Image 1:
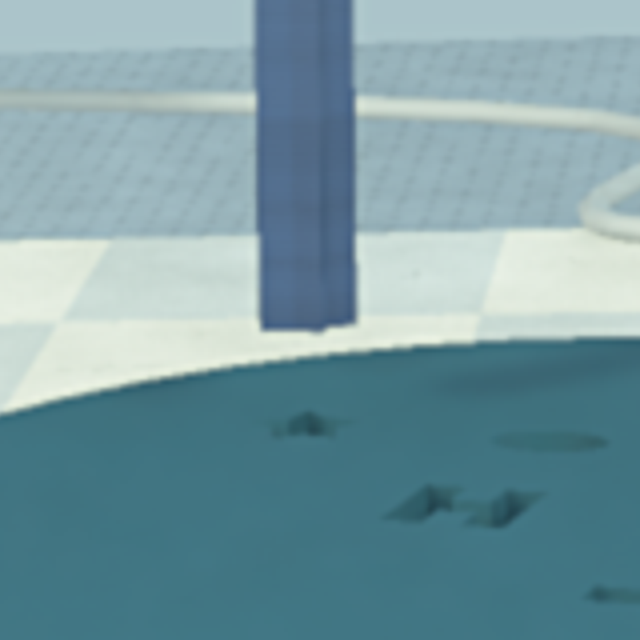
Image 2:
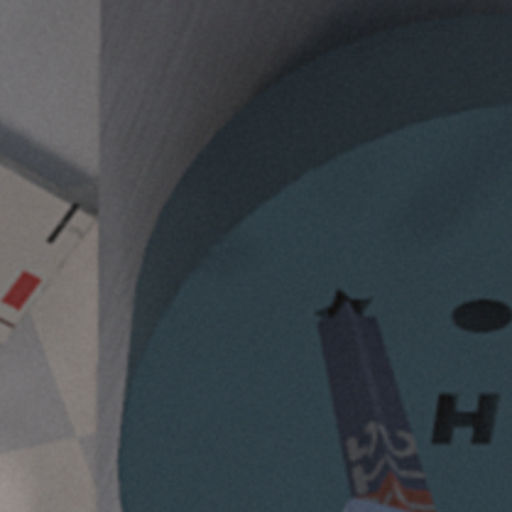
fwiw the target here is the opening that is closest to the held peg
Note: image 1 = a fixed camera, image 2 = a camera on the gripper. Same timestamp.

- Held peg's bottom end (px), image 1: (303, 326)
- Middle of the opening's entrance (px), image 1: (305, 425)
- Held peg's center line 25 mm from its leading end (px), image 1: (299, 50)
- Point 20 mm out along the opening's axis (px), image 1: (294, 209)
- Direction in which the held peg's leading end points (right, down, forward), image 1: [0.02, 0.99, 0.14]
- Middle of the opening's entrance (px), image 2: (344, 314)
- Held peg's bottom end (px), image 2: (346, 327)
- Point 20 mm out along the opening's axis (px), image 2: (359, 387)
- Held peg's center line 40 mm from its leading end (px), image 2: (384, 480)
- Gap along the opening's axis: 8.5 mm
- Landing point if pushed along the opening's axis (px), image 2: (341, 299)
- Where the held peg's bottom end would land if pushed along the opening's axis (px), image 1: (307, 417)

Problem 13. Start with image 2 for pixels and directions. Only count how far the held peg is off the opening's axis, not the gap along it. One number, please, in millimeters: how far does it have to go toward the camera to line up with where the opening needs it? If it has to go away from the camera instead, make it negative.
-2.9 mm

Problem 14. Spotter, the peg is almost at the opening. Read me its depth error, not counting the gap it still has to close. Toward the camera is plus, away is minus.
+2.9 mm

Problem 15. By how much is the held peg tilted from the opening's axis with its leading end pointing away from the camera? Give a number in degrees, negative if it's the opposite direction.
5

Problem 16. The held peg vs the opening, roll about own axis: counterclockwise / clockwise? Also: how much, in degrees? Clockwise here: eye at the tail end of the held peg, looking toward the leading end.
Clockwise, 12 degrees

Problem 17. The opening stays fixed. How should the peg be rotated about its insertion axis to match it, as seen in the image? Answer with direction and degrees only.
counterclockwise 12 degrees

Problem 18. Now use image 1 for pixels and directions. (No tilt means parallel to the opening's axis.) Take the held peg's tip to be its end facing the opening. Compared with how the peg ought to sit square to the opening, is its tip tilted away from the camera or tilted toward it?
Toward it

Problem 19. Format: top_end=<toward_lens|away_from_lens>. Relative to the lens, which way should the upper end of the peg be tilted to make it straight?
top_end=toward_lens
